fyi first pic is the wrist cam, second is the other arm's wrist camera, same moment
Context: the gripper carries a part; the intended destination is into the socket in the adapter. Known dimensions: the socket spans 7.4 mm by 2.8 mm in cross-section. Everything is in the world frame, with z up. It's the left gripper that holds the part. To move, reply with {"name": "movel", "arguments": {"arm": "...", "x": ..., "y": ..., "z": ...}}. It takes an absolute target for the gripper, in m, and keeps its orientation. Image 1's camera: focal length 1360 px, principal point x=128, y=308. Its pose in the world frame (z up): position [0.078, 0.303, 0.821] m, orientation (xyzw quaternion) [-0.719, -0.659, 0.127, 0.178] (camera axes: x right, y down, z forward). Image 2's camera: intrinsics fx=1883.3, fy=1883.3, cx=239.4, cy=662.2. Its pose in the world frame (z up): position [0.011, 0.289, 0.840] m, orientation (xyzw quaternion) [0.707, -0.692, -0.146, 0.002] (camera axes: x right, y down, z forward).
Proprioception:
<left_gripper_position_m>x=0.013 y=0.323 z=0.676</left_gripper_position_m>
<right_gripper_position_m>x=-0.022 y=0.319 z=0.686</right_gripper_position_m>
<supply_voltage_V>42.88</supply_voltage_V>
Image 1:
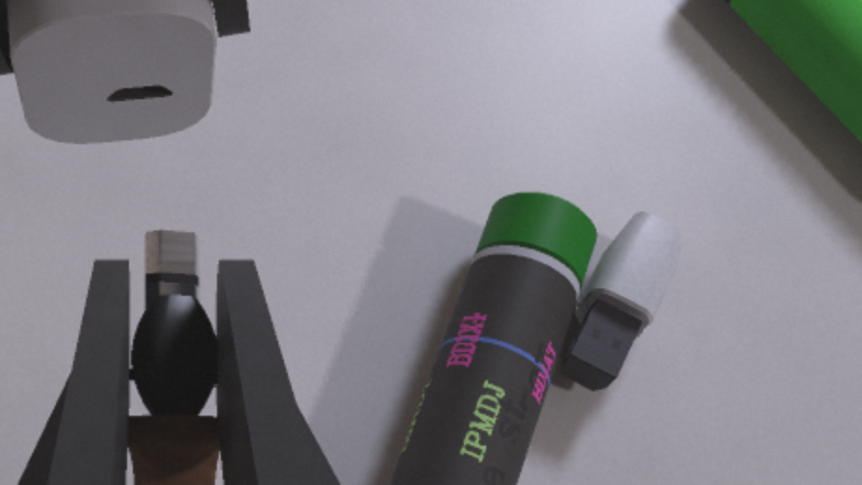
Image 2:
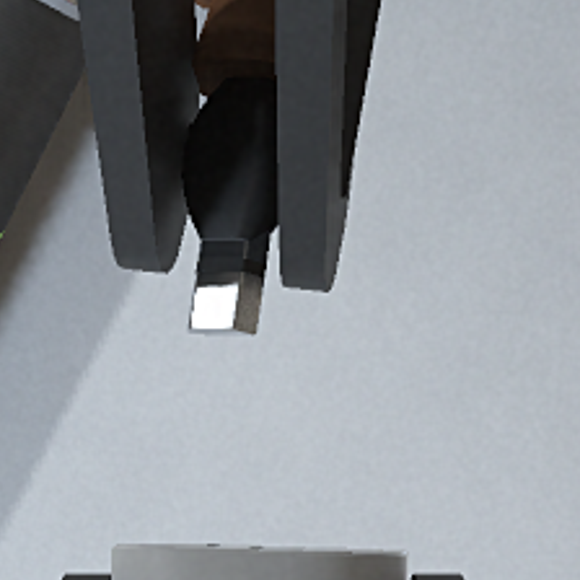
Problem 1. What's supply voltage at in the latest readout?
42.88 V
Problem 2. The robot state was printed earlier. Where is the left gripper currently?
x=0.013 y=0.323 z=0.676
